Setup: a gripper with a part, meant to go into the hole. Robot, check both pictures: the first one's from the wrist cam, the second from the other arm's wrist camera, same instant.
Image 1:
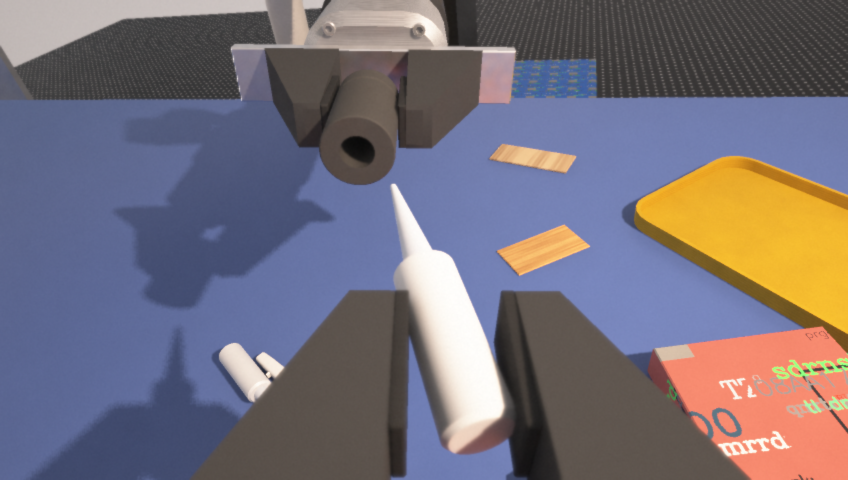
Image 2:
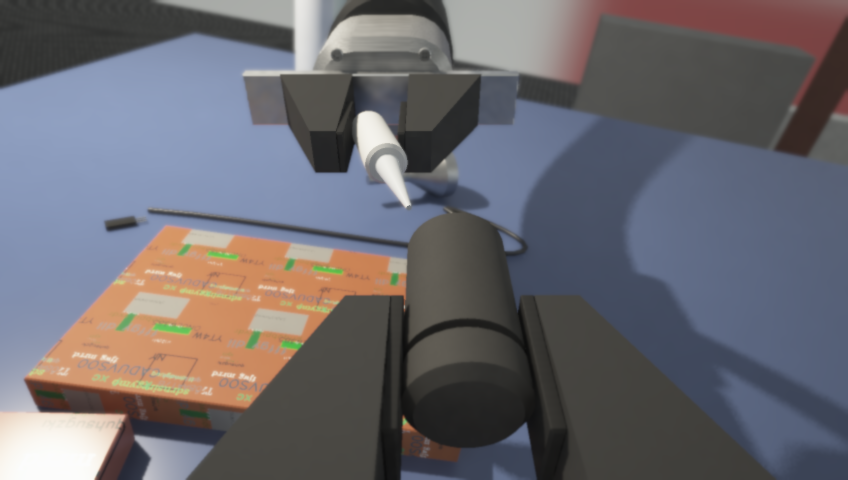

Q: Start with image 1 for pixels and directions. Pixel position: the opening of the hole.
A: (357, 152)
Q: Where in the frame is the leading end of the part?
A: (393, 186)
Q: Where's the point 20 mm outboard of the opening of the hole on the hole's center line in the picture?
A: (349, 188)
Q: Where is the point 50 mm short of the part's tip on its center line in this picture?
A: (451, 348)
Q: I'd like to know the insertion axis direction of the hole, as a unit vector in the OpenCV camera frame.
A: [-0.01, -0.58, 0.81]
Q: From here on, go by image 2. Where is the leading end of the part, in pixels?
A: (409, 207)
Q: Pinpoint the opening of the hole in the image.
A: (455, 251)
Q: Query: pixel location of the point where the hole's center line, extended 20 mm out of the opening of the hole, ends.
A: (451, 202)
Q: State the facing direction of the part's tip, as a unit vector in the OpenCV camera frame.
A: [0.24, 0.48, -0.84]
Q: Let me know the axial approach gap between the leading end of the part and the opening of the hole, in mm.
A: 18 mm
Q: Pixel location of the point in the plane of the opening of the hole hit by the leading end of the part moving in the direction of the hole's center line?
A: (407, 252)
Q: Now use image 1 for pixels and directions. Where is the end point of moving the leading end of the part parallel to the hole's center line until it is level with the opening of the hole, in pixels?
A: (395, 153)
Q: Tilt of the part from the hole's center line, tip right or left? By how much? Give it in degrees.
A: left, 15.1 deg
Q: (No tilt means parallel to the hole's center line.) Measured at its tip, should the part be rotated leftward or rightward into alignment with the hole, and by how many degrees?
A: Rightward, 15.1°
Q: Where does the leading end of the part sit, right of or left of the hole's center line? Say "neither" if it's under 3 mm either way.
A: right
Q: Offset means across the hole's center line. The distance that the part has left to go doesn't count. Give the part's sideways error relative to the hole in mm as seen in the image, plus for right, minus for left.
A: +11 mm
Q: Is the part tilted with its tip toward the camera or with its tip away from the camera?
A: It's tilted 4.1° with its tip toward the camera.
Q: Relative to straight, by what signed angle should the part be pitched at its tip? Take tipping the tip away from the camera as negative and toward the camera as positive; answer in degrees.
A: -4.1°
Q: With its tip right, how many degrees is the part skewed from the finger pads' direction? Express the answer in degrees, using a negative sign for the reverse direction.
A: -14.2
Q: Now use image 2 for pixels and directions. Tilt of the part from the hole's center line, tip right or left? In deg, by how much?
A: right, 14.3 deg
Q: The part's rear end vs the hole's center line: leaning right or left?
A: left
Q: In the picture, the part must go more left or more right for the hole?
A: More right
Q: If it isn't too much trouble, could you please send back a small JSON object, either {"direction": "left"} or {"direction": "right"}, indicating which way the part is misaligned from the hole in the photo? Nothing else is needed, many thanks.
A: {"direction": "left"}
